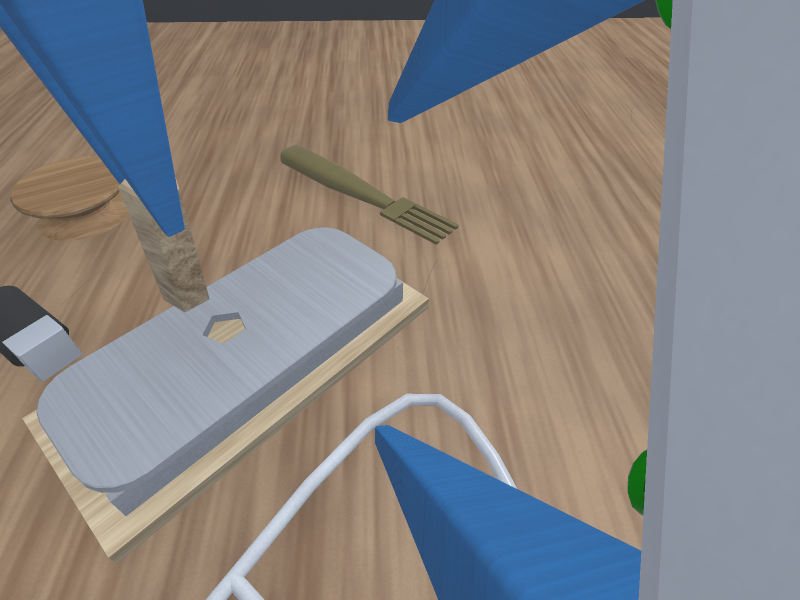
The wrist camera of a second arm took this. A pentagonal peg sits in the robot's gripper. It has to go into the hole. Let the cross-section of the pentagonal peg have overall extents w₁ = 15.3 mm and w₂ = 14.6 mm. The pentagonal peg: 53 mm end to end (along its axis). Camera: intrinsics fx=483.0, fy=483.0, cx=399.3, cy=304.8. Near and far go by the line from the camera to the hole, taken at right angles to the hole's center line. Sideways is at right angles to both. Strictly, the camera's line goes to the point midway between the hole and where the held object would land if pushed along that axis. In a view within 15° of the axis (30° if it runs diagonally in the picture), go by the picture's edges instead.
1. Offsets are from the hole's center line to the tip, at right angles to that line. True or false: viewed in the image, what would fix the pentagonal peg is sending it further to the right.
True

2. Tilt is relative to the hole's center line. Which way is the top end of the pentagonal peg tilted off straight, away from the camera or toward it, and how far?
Toward the camera, 11 degrees

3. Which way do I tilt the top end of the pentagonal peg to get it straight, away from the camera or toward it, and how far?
Away from the camera, 11 degrees

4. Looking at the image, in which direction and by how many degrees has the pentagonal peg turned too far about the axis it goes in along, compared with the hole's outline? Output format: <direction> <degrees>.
clockwise 3

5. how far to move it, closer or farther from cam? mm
closer, 8.8 mm

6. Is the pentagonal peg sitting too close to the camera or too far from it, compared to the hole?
Too far

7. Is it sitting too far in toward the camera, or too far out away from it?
Too far out away from it

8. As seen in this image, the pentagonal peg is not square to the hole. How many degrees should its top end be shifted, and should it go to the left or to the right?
3 degrees, to the left
